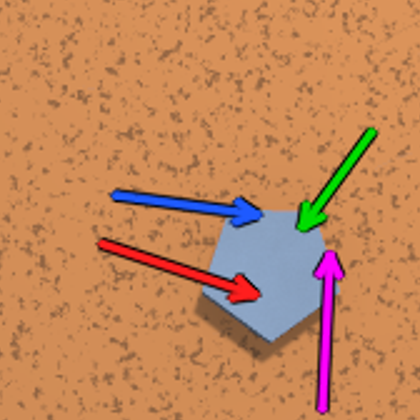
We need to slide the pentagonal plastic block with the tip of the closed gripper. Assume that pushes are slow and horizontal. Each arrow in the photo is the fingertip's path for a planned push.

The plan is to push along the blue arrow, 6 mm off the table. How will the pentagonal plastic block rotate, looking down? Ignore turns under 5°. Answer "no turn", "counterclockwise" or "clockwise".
clockwise

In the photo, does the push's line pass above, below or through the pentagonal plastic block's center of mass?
Above it

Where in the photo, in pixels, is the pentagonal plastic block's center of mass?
(270, 271)

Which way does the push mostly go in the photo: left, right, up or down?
right

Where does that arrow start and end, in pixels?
From (115, 195) to (256, 214)
